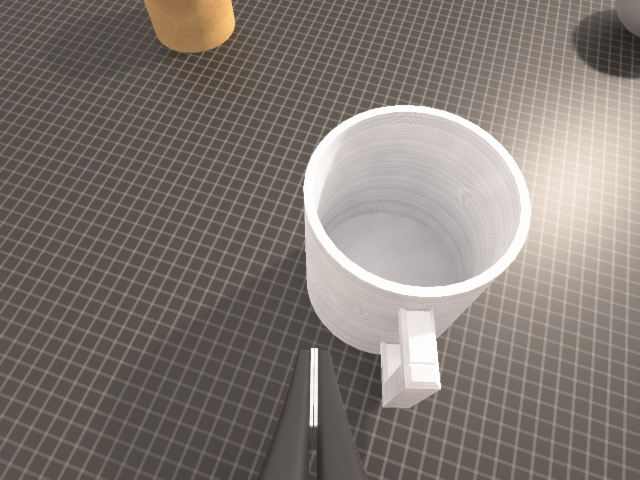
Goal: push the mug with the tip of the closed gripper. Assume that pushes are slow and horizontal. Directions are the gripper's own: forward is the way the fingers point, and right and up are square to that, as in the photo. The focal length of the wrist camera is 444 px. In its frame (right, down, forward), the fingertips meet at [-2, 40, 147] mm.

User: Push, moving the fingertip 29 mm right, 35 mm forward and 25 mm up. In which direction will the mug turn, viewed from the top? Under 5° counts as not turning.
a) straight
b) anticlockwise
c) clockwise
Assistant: a
